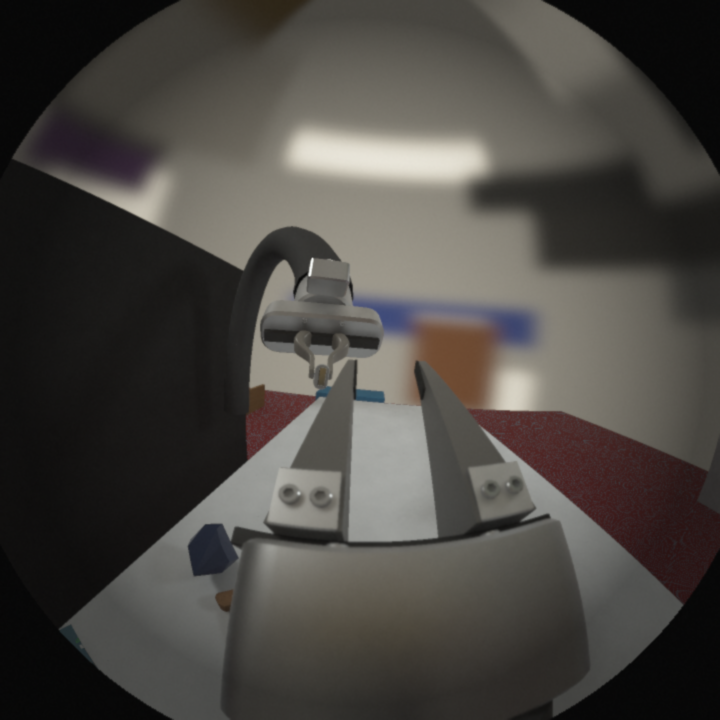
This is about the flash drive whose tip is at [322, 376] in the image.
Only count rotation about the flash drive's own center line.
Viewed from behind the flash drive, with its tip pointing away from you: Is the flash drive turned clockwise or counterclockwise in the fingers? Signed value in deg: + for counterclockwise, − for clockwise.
5
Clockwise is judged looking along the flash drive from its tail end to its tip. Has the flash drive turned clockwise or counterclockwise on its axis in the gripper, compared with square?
counterclockwise
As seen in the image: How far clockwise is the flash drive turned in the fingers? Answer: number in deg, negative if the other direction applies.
5
